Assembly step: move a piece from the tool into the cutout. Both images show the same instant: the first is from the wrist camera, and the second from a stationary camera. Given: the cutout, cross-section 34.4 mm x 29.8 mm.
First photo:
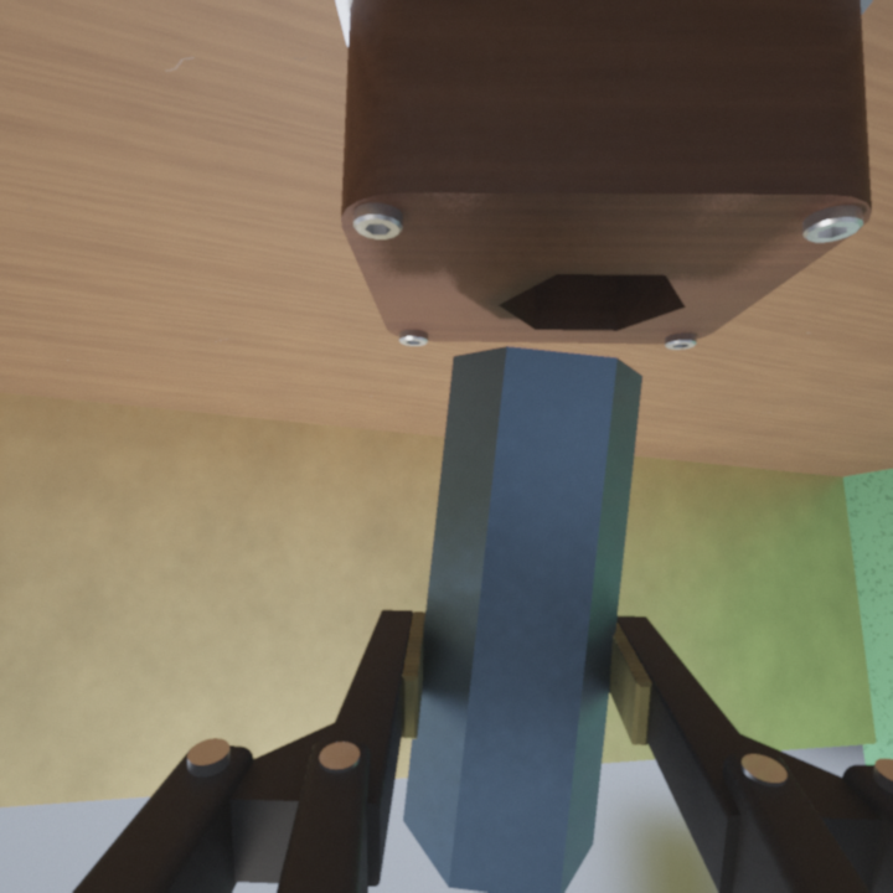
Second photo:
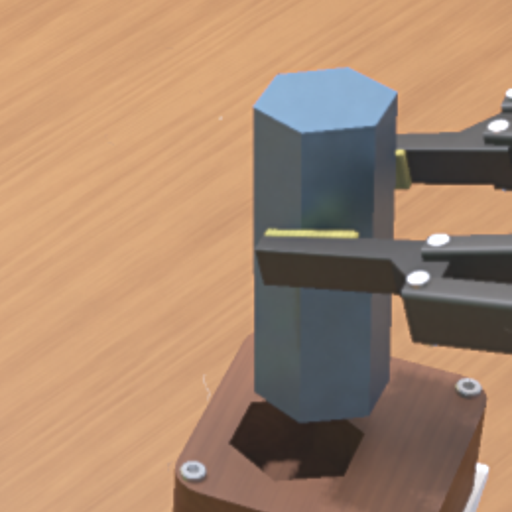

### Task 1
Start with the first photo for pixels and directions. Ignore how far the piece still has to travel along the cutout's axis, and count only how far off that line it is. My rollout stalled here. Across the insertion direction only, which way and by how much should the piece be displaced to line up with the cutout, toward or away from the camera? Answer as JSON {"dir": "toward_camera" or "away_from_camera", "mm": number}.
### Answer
{"dir": "away_from_camera", "mm": 4}
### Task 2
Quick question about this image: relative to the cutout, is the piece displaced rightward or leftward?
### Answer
It's displaced leftward.
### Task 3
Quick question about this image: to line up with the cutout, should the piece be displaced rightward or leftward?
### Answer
It should be displaced rightward.
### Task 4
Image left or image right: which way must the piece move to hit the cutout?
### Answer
Image right
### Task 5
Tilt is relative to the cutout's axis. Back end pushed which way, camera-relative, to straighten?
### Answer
Toward the camera.
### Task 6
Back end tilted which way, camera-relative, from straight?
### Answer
Away from the camera.
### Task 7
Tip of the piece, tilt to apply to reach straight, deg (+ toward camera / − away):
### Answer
-4°
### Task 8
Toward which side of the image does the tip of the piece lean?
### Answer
Right
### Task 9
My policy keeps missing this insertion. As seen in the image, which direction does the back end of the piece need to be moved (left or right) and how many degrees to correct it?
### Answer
Right, 6 degrees
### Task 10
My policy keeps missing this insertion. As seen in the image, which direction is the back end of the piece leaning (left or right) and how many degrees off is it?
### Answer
Left, 6 degrees
